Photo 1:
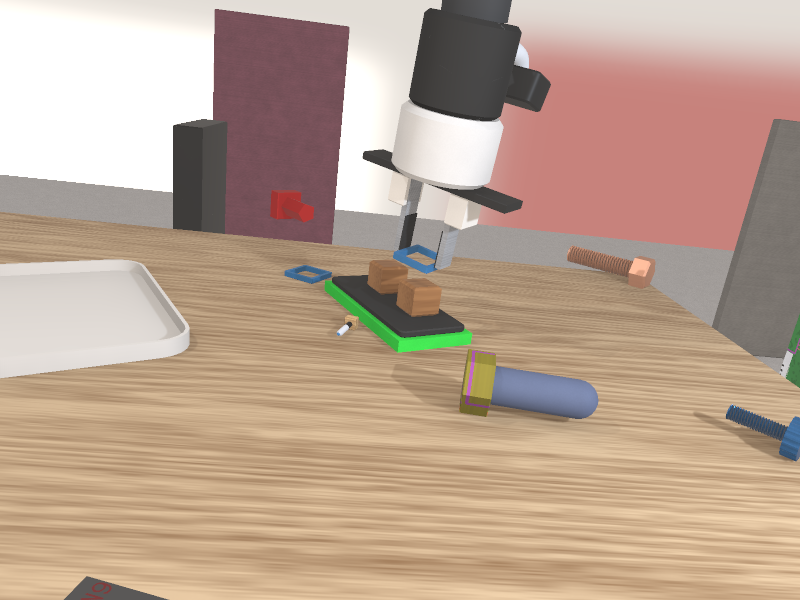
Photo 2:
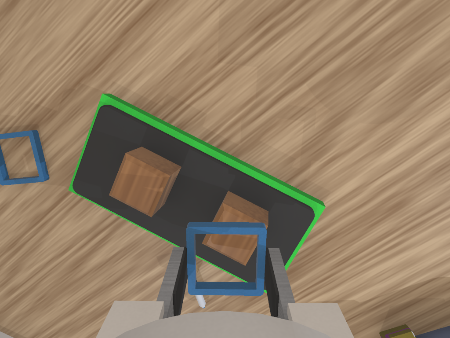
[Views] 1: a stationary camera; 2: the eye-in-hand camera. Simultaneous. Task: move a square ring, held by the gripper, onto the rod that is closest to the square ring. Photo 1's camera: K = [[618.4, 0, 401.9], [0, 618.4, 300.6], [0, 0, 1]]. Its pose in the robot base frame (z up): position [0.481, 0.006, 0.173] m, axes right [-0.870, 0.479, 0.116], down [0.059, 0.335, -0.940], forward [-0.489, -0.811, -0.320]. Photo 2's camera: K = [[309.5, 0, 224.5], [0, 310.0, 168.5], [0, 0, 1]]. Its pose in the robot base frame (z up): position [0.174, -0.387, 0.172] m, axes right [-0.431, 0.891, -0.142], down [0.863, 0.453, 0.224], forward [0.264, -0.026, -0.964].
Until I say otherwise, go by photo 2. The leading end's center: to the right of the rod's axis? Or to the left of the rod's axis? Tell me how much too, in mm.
left, 1 mm
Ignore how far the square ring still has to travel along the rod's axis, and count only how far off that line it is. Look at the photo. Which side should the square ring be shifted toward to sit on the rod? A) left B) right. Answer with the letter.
B
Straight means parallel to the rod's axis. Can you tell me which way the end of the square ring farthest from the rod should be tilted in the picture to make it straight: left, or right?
Left
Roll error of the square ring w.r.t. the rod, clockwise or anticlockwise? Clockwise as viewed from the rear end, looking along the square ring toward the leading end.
anticlockwise
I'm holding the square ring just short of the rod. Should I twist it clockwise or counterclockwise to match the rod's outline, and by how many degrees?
Clockwise, 25 degrees.
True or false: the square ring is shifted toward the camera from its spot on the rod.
False
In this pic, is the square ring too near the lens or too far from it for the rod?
Too far
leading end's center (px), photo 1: (421, 261)
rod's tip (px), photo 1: (420, 282)
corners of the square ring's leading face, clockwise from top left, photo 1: (391, 258), (416, 249), (449, 265), (426, 274)
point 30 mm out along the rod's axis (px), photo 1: (425, 244)
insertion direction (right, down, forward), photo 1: [-0.12, 0.94, 0.32]
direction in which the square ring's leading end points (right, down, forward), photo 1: [-0.19, 0.88, 0.44]
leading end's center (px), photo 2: (226, 256)
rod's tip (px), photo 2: (233, 236)
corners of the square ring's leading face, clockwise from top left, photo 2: (187, 221), (265, 222), (262, 288), (189, 287)
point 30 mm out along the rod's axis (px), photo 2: (224, 271)
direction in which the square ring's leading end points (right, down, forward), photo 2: [0.01, -0.29, 0.96]
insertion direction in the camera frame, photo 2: [0.14, -0.22, 0.96]
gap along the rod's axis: 16 mm
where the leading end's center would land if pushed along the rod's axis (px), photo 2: (230, 238)
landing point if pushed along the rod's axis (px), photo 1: (418, 282)
